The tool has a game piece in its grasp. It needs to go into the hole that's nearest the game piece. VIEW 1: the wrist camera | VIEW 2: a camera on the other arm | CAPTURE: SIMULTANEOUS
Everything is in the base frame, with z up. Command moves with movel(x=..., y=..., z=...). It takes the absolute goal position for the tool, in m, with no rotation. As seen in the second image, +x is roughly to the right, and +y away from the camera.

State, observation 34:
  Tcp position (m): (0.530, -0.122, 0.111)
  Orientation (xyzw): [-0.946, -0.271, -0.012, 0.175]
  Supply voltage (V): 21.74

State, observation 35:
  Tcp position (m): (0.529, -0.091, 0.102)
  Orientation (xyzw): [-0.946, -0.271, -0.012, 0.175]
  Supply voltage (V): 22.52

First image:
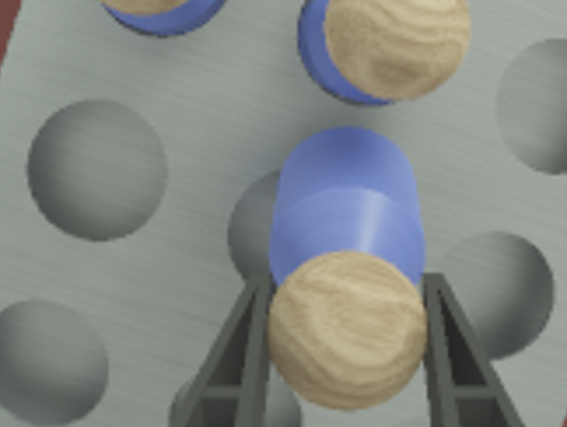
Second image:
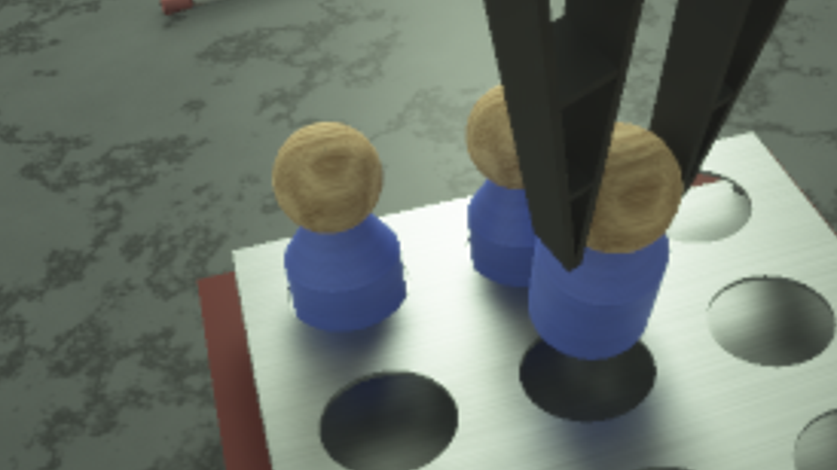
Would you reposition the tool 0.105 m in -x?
movel(x=0.424, y=-0.091, z=0.102)
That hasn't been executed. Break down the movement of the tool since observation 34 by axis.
(-0.001, 0.031, -0.009)
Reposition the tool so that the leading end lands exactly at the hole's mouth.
movel(x=0.527, y=-0.105, z=0.096)
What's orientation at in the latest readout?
[-0.946, -0.271, -0.012, 0.175]
